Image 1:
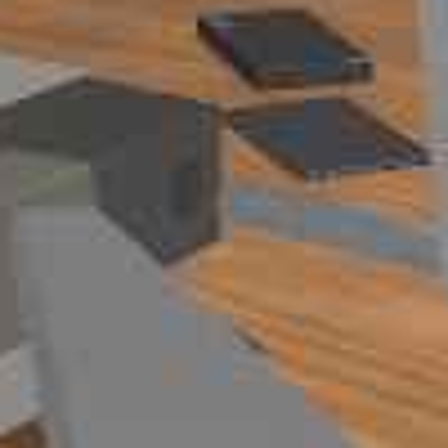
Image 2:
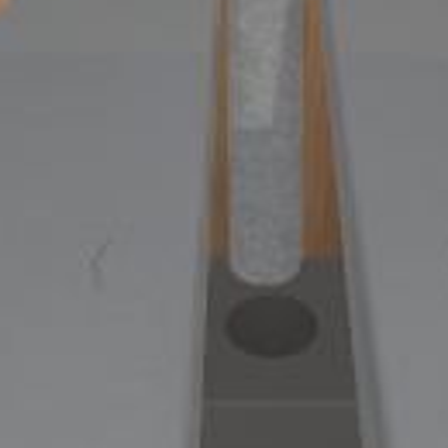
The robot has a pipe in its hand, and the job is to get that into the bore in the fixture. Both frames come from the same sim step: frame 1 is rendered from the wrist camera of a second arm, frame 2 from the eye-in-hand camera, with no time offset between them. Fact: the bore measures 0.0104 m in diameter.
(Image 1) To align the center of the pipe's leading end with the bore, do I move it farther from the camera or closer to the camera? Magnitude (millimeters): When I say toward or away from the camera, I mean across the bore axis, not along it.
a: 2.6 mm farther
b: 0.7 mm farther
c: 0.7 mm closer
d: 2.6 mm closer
c

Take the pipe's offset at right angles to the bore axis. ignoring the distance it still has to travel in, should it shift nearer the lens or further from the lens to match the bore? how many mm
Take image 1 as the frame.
nearer the lens, 0.7 mm

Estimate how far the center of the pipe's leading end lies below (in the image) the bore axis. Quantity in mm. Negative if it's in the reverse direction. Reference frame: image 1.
-0.2

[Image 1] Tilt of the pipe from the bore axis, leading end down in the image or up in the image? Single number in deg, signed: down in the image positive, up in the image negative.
0.0

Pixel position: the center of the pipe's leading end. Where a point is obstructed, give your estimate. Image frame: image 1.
[231, 198]

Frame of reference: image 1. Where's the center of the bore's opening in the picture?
[187, 188]

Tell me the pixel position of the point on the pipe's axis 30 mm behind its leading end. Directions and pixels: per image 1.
[391, 238]

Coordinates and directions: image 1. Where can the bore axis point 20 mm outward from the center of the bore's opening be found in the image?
[289, 214]

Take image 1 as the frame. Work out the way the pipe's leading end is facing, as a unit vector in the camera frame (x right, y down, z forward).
[-0.71, -0.19, 0.68]

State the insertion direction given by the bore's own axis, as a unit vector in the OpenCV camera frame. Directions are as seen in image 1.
[-0.71, -0.19, 0.68]

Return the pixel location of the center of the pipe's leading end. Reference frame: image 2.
[264, 261]

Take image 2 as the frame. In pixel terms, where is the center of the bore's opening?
[271, 325]

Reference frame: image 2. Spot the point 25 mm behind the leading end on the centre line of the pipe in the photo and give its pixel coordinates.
[265, 58]

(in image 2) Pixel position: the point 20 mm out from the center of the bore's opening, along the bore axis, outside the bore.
[272, 170]

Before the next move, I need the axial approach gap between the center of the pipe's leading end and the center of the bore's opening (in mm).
8.4 mm

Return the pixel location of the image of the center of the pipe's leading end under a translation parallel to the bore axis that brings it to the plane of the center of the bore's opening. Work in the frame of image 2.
[264, 324]

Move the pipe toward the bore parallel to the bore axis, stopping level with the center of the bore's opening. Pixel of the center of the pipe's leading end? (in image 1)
[190, 187]
